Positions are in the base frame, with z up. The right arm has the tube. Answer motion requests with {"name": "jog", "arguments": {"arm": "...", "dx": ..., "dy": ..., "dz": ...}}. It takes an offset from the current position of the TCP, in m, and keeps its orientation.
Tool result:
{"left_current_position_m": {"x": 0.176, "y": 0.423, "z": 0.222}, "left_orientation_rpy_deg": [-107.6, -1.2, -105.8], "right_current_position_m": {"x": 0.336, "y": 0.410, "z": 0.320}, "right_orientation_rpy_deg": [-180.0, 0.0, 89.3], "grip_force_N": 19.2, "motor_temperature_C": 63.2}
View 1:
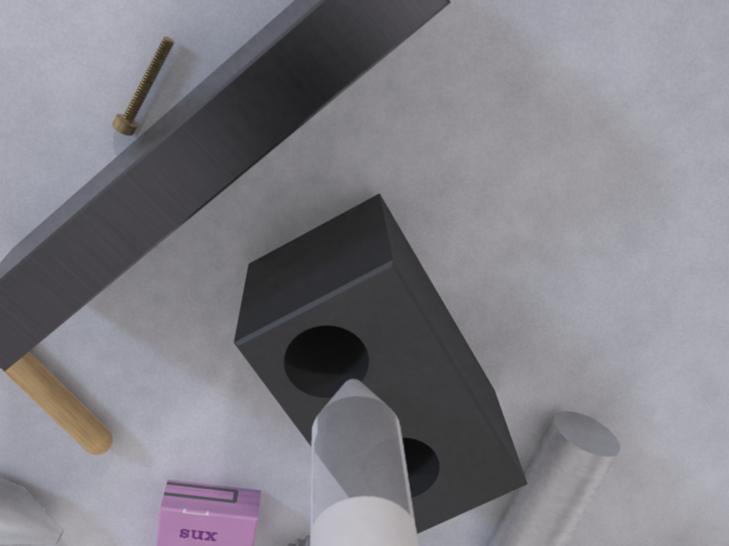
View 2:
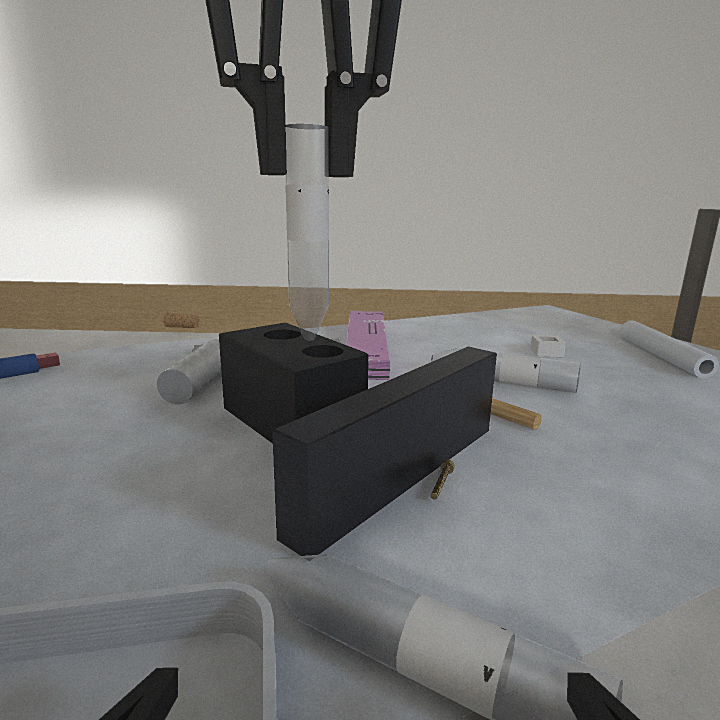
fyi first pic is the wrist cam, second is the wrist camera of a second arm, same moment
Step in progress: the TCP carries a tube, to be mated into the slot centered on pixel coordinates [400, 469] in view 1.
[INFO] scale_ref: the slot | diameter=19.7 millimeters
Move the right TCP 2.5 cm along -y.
{"name": "jog", "arguments": {"arm": "right", "dx": 0.000, "dy": -0.025, "dz": 0.000}}

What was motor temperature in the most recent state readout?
63.2 C
